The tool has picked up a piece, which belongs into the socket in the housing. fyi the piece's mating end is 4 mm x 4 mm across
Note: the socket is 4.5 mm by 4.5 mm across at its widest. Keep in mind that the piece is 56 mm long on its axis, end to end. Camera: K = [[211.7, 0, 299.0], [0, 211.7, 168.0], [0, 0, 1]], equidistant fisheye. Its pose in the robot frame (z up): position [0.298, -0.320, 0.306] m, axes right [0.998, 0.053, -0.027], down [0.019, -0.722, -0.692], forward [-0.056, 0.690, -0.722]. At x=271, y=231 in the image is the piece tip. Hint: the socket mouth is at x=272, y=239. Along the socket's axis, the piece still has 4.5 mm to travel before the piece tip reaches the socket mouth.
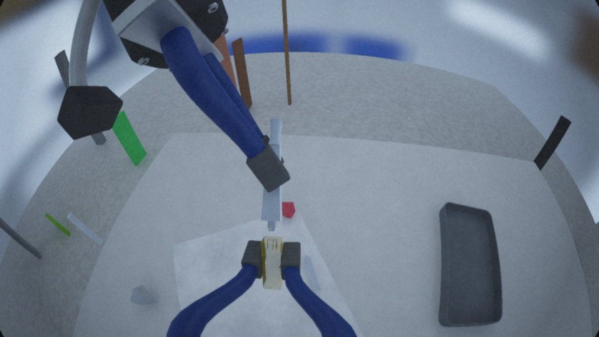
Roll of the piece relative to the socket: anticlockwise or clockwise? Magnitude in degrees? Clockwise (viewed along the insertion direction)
Can't tell exactly from this view: probably between 43° clockwise and 14° anticlockwise. A closer look or another angle would help.
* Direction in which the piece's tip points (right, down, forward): [-0.02, 0.98, -0.22]
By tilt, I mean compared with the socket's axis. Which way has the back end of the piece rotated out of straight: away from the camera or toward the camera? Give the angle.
Away from the camera, 16°
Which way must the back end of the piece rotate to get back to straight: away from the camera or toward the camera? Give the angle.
Toward the camera, 16°
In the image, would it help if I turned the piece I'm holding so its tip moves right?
Yes
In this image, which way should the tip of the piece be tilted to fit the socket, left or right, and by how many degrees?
Right, 2 degrees
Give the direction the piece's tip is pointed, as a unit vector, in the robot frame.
[0.01, -0.86, -0.51]
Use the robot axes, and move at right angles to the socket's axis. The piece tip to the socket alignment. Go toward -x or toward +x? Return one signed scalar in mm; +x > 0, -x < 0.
0.1
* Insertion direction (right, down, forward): [-0.02, 1.00, 0.06]
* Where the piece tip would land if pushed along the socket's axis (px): x=271, y=239
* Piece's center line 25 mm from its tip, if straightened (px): x=271, y=179
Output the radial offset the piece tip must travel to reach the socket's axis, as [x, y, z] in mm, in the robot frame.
[0.1, -0.1, 0.1]
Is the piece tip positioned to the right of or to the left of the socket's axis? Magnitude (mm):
Left, 0.1 mm
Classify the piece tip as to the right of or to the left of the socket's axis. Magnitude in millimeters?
Left, 0.1 mm
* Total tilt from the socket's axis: 16°
